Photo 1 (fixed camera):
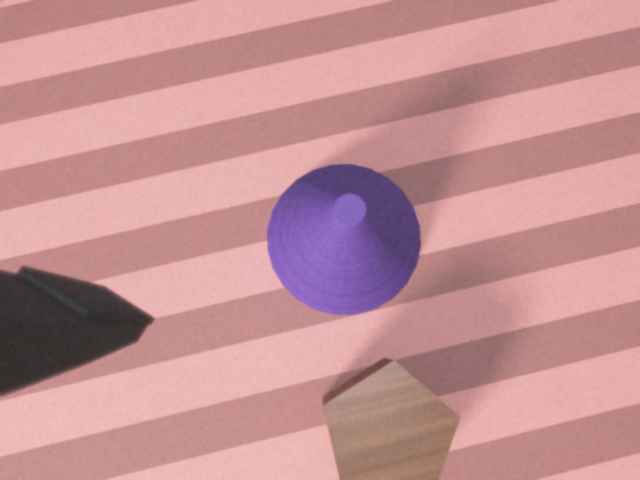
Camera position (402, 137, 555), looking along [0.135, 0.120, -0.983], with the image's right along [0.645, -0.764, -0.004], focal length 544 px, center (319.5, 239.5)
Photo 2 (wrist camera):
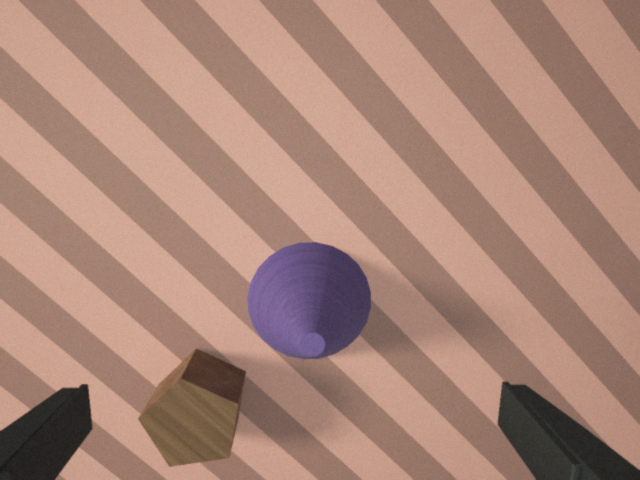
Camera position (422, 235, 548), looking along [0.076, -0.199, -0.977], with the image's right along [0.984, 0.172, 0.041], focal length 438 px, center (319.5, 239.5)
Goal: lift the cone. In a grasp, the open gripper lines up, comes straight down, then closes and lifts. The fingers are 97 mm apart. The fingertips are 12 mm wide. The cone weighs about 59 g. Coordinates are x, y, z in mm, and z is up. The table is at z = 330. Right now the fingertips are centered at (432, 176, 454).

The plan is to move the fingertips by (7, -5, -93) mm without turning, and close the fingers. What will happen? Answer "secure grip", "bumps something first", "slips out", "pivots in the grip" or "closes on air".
slips out
